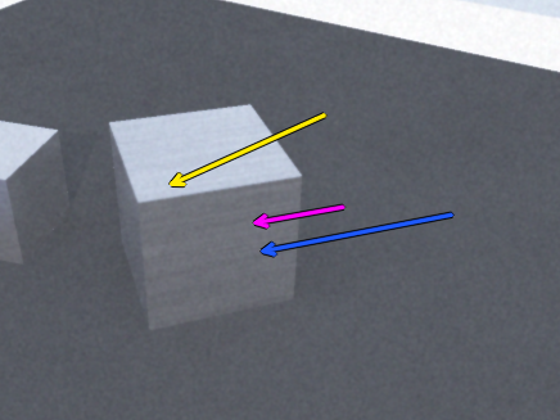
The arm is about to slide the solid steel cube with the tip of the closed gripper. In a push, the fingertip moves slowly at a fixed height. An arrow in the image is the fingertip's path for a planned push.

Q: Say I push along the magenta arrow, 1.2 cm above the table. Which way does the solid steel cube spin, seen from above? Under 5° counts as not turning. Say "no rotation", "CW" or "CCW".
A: no rotation
